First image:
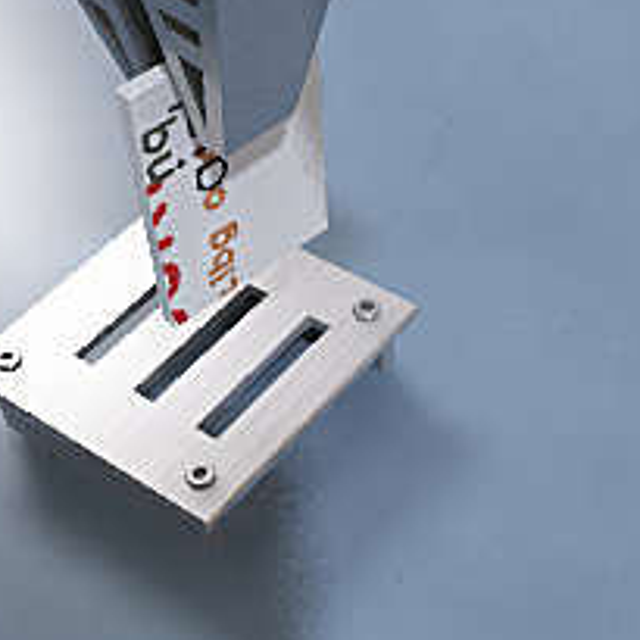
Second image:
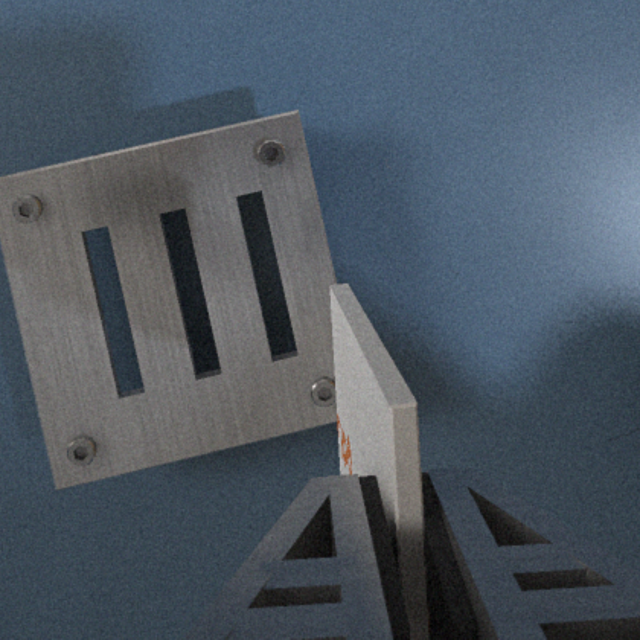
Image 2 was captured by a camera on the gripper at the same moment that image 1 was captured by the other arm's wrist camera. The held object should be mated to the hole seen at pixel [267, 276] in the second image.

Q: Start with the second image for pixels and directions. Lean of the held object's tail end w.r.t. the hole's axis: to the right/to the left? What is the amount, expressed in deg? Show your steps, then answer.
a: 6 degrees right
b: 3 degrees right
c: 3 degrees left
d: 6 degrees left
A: Leading end at [344, 388]
30 mm back along its center line: [406, 554]
If it were straight, that would be at [389, 565]
The difference has a component of 18.5 px to the right
At about 13.28 px/mm, that's 18.5 / 13.28 = 1.4 mm
Its tail end leans asin(1.4 / 30) = 3° that way, so its leading end points to the left
Answer: b

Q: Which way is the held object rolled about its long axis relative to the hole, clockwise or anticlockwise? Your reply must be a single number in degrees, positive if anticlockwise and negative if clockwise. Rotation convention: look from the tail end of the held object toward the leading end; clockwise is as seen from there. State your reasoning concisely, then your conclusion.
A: Across its leading end, its midline runs from [335, 389] to [353, 387]
Matched to the hole, that would run from [335, 391] to [353, 386]
So it's rolled about 9° clockwise
Answer: -9

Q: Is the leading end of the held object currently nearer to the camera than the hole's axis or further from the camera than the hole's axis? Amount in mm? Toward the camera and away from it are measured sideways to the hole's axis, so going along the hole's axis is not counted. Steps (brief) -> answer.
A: The second image: leading end at [344, 388], hole at [267, 276]
The first image: leading end at [248, 273], hole at [264, 375]
Let g be the gap along the axis, d the offset away from the second image's camera, and s the offset to the right in the second image
s ≈ 7.8 mm
In the second image it looks 12.8 mm out along the axis: 0.28 g + 0.95 d - 0.11 s = 12.8
In the first image it looks 12.3 mm out along the axis: 0.67 g - 0.46 d - 0.58 s = 12.3
Solving: g = 29.1 mm, d = 5.8 mm
Answer: 5.8 mm further

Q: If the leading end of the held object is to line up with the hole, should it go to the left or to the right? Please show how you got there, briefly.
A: Leading end at [344, 388], hole at [267, 276]
Gap along the axis ≈ 29.2 mm
Pushed straight in, it lands at [322, 304]
Its miss has a component of 50.8 px to the right
Scale that way ≈ 6.52 px/mm
Offset = 50.8 / 6.52 = 7.8 mm
Answer: Left

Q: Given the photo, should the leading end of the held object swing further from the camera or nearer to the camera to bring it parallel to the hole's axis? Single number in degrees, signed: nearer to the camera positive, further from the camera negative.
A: 1
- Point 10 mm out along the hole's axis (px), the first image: [255, 327]
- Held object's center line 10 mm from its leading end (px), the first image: [240, 209]
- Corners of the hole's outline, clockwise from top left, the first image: [194, 427], [309, 315], [330, 326], [216, 440]
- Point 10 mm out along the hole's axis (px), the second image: [267, 297]
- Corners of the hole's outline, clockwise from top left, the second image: [235, 196], [261, 190], [298, 355], [272, 361]
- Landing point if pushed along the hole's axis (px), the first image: [276, 425]
